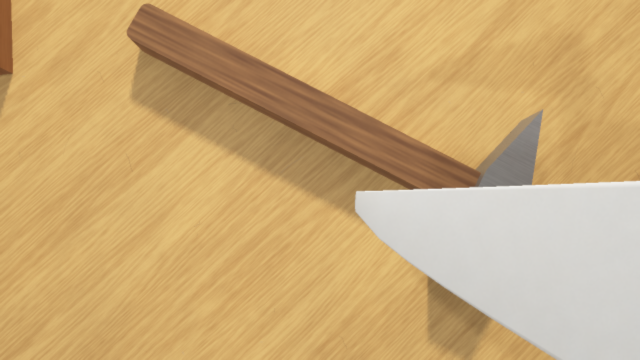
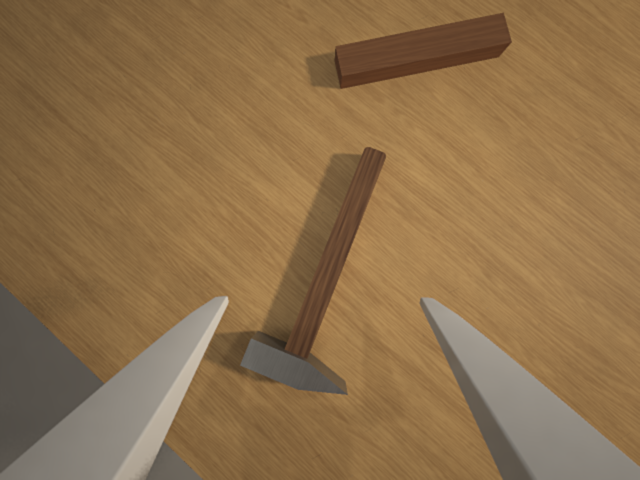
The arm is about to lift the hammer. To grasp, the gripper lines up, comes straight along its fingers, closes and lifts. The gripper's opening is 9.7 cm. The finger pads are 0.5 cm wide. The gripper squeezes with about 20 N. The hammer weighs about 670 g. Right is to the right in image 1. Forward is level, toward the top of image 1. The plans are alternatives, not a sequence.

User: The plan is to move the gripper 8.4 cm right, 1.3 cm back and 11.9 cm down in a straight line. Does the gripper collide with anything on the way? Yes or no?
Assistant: No

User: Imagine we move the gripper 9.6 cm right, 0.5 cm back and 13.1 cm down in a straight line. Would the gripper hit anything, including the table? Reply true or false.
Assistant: false

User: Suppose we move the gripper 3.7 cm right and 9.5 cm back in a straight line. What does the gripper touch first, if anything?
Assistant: Nothing
